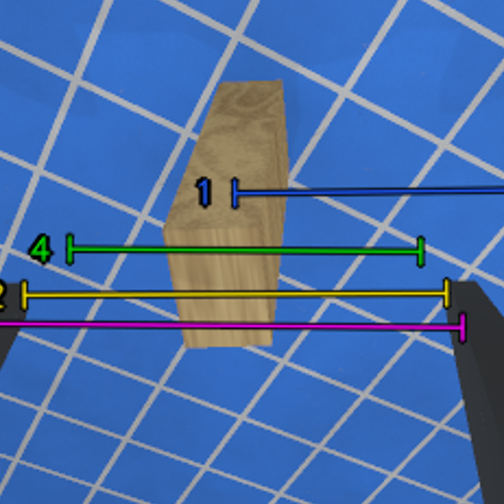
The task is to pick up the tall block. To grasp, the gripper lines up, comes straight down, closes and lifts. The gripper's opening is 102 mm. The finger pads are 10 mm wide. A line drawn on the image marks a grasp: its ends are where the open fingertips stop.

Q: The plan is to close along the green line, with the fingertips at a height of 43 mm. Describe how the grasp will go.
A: It's held firmly, and lifts cleanly.
